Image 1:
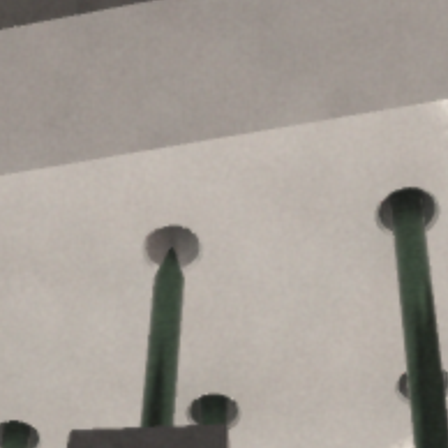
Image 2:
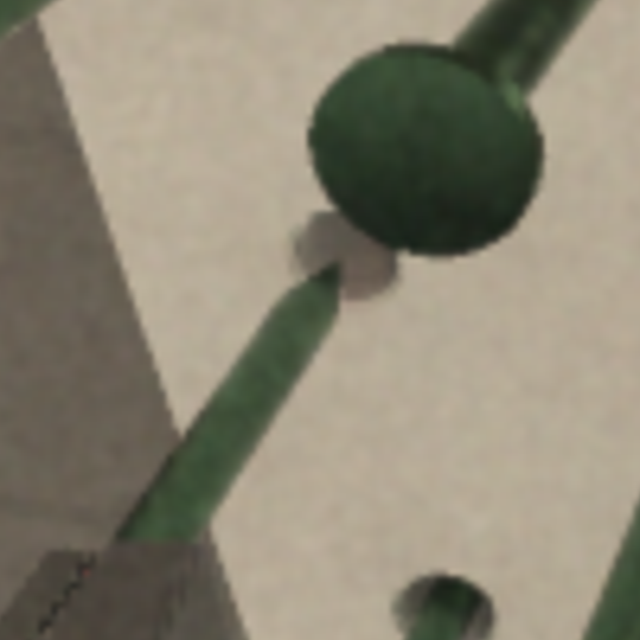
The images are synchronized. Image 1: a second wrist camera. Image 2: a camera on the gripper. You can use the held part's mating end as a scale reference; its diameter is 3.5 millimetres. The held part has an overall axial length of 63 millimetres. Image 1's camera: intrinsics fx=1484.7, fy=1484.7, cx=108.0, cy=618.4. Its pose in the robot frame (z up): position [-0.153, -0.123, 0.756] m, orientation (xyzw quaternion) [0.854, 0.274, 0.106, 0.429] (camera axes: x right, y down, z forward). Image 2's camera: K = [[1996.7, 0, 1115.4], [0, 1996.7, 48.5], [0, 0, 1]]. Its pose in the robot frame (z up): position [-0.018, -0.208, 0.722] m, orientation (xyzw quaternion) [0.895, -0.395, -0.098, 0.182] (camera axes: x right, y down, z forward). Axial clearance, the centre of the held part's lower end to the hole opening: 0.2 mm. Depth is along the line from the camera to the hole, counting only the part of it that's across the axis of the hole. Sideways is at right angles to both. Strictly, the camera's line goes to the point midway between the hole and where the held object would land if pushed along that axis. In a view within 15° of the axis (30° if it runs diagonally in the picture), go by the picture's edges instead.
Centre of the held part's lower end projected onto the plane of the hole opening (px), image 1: [171, 248]
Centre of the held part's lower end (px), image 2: [338, 263]
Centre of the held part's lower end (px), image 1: [171, 249]
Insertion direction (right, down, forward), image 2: [0.03, -0.40, 0.91]
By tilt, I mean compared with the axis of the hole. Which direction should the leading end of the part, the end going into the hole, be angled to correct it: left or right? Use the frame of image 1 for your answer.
left
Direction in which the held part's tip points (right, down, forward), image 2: [0.00, -0.43, 0.90]
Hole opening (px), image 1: [172, 249]
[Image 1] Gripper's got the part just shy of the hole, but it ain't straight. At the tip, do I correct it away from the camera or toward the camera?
Away
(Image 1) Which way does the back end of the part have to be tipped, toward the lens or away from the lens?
Toward the lens
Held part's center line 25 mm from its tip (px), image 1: [158, 412]
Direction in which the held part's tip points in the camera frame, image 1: [0.08, -0.81, 0.58]
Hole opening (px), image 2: [344, 261]
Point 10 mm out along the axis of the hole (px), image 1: [170, 309]
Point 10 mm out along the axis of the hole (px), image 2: [272, 354]
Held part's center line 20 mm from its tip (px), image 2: [196, 479]
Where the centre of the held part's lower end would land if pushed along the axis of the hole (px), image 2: [339, 262]
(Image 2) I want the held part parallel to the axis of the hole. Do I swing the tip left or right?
Right
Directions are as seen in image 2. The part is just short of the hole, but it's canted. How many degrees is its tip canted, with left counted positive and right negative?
+3°
